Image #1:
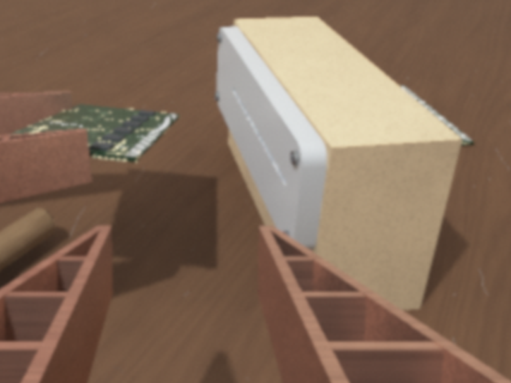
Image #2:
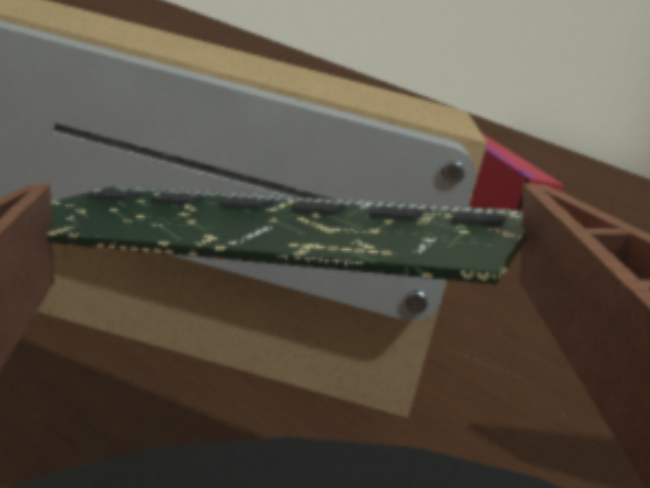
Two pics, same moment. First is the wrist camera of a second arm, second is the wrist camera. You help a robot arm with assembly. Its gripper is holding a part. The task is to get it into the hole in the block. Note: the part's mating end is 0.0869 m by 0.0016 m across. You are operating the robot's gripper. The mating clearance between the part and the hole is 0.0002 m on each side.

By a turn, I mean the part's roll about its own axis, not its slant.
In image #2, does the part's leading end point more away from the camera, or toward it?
away
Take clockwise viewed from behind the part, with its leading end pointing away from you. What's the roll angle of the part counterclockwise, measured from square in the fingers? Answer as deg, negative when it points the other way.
0
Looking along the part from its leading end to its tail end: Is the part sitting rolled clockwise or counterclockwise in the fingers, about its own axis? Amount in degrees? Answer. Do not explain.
0°
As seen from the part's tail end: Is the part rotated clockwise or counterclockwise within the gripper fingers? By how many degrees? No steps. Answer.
0°
